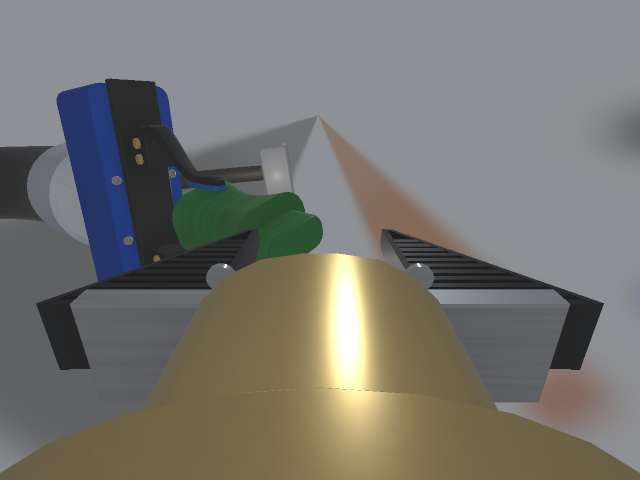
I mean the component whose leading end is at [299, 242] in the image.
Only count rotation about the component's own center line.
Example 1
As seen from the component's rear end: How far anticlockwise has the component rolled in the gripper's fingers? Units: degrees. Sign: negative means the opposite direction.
-14

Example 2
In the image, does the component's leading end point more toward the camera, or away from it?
toward

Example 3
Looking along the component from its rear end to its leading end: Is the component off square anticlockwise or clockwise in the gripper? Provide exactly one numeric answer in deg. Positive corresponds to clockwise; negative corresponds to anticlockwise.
14
